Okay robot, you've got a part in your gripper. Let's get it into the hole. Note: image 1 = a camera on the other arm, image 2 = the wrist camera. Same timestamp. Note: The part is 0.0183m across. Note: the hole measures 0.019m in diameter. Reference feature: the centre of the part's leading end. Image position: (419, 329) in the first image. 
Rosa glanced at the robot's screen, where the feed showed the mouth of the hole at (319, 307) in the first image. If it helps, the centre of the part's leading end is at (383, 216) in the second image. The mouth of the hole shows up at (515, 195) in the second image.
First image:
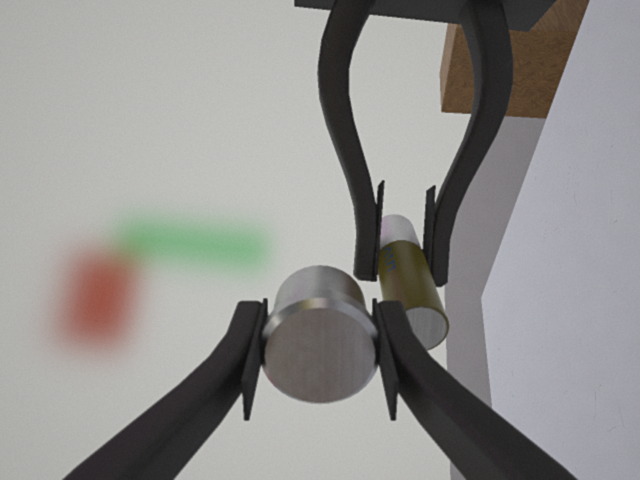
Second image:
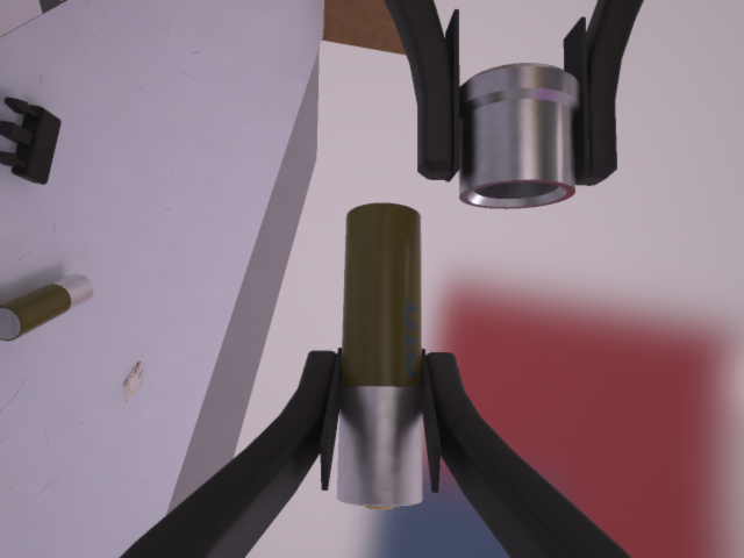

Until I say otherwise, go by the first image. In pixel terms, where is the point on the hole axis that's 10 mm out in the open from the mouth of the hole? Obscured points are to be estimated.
(319, 292)
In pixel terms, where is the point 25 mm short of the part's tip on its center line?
(406, 284)
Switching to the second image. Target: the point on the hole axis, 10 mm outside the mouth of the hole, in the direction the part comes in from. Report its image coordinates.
(516, 238)
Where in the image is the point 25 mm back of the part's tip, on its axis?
(382, 316)
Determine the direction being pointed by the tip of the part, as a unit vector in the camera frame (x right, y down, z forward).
[0.02, -0.97, 0.26]
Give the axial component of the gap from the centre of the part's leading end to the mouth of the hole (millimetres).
3.7
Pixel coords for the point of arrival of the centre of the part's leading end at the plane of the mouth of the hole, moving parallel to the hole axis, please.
(383, 201)
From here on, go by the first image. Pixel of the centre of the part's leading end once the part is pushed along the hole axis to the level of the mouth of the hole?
(421, 336)
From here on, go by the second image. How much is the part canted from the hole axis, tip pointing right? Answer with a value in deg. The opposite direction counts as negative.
-1
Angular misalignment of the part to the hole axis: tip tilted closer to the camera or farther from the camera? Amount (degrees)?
9° farther
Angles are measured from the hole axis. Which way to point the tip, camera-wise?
Toward the camera.
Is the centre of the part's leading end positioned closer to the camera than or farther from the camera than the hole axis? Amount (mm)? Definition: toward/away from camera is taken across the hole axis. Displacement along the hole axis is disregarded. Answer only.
2.7 mm farther
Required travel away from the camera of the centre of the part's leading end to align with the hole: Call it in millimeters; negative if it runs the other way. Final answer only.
-2.7
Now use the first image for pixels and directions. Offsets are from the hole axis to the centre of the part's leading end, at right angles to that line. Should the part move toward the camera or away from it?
toward
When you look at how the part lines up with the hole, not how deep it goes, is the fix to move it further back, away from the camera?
No
